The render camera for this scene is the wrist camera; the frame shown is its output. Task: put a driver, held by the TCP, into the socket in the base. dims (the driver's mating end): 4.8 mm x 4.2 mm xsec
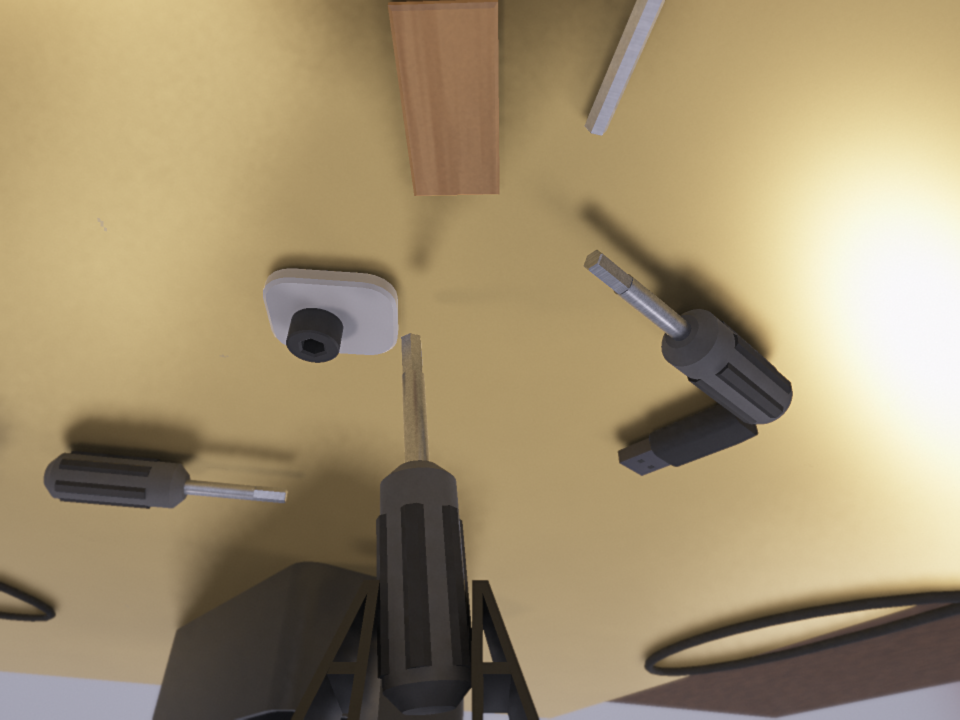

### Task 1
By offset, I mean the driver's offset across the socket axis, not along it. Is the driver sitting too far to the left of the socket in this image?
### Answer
No
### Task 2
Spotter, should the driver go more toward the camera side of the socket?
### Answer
No
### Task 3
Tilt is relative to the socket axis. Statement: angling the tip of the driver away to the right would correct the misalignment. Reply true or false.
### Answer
true
